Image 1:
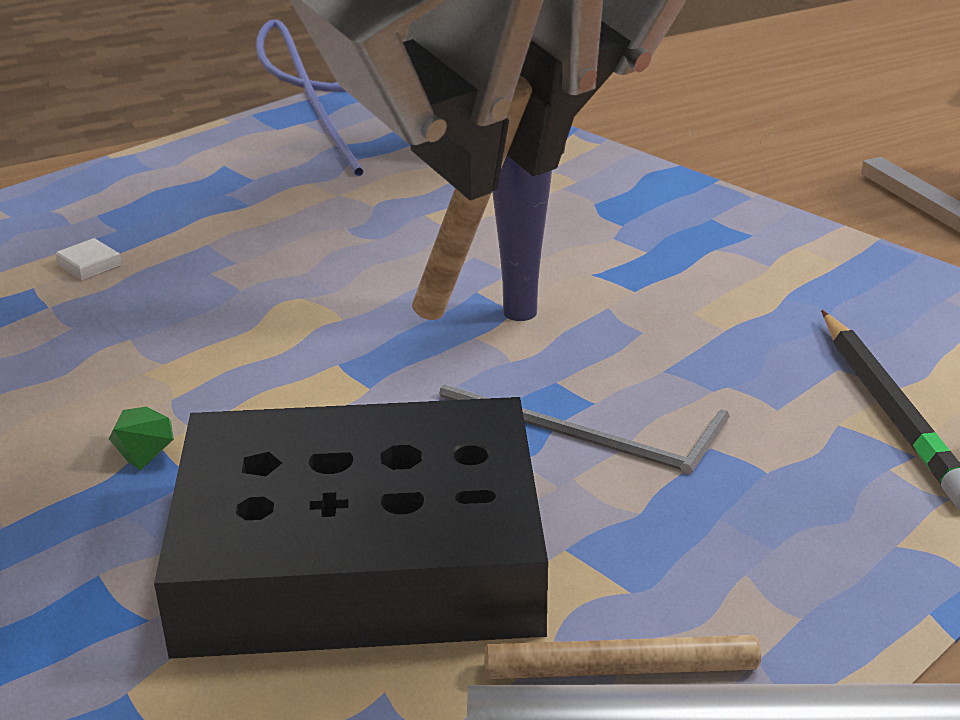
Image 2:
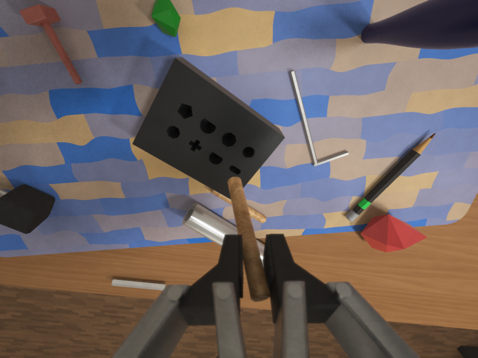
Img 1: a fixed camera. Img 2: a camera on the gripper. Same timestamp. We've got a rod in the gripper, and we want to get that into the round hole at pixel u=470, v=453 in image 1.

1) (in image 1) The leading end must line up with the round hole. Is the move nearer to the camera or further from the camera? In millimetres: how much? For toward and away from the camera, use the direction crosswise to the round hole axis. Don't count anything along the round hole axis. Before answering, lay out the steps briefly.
Image 1: leading end at (427, 311), round hole at (470, 453)
Image 2: leading end at (234, 180), round hole at (248, 152)
Let g be the gap along the axis, d the offset away from image 1's camera, and s the offset to the right in image 1
s ≈ -9.2 mm
In image 1 it looks 31.8 mm out along the axis: 0.8 g + 0.59 d + 0.01 s = 31.8
In image 2 it looks 13.7 mm out along the axis: 0.38 g - 0.64 d + 0.67 s = 13.7
Solving: g = 43.6 mm, d = -5.1 mm
Answer: 5.1 mm further
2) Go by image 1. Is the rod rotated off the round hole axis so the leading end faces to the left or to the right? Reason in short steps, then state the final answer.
Leading end at (427, 311)
20 mm back along its center line: (453, 241)
If it were straight, that would be at (423, 230)
The difference has a component of 29.6 px to the right
At about 4.68 px/mm, that's 29.6 / 4.68 = 6.3 mm
Its back end leans asin(6.3 / 20) = 18° that way, so its leading end points to the left
Answer: Left
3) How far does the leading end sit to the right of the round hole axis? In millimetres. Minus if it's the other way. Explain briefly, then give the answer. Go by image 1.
Leading end at (427, 311), round hole at (470, 453)
Gap along the axis ≈ 43.4 mm
Pushed straight in, it lands at (433, 467)
Its miss has a component of 38.1 px to the left
Scale that way ≈ 4.13 px/mm
Offset = 38.1 / 4.13 = 9.2 mm
Answer: -9.2
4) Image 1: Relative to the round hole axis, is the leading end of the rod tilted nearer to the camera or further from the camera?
Further
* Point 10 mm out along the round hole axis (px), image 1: (470, 419)
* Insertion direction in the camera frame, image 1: [0.01, 0.85, 0.53]
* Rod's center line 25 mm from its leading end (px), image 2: (242, 219)
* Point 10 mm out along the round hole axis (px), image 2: (249, 158)
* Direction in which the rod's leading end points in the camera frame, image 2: [-0.18, -0.73, 0.66]
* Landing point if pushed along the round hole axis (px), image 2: (233, 150)
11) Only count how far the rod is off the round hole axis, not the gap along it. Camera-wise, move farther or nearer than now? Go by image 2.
Farther
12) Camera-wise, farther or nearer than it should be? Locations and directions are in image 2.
Nearer
